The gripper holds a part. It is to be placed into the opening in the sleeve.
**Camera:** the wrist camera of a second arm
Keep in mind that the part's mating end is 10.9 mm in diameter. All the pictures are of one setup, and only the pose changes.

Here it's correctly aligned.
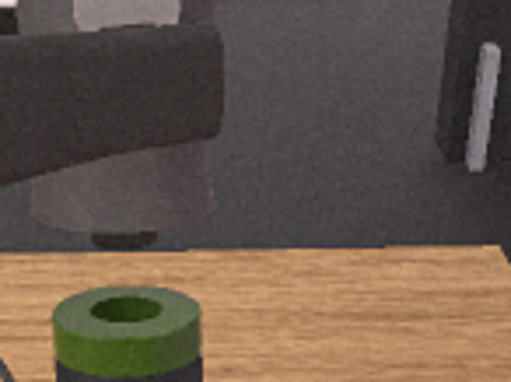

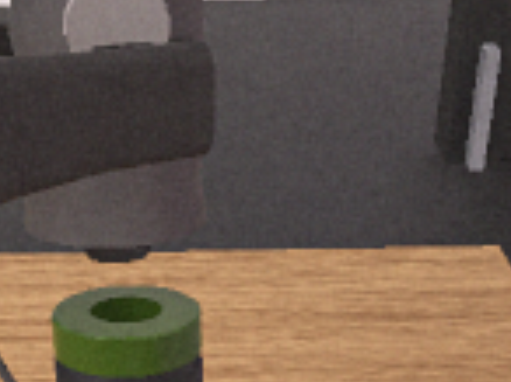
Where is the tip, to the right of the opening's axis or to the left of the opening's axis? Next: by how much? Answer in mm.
left, 1.1 mm
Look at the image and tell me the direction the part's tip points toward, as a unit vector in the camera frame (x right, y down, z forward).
[0.03, 0.90, 0.44]

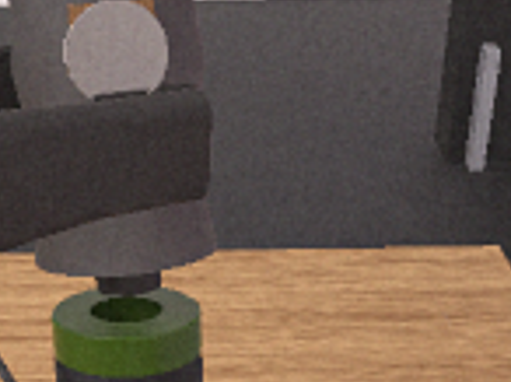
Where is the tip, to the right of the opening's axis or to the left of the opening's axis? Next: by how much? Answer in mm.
right, 0.6 mm
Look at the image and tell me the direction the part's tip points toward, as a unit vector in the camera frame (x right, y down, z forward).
[0.09, 0.93, 0.36]

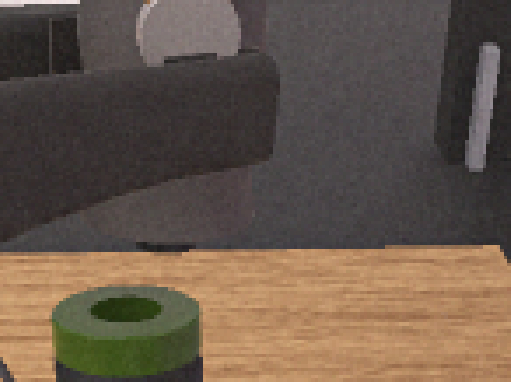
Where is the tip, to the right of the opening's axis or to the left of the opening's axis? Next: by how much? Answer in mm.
right, 6.9 mm
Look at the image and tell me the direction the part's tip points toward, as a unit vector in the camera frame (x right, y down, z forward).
[-0.02, 0.86, 0.50]

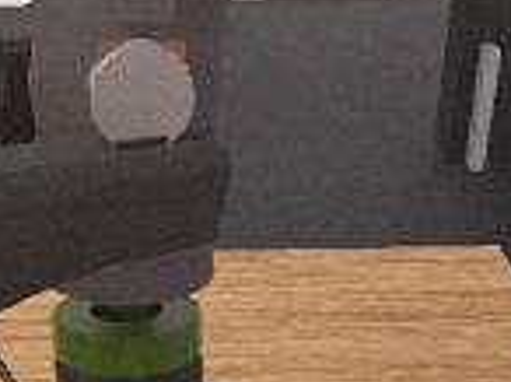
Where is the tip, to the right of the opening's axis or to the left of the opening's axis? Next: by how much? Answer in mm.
left, 0.5 mm
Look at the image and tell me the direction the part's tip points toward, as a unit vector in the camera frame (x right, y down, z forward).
[-0.04, 0.86, 0.52]
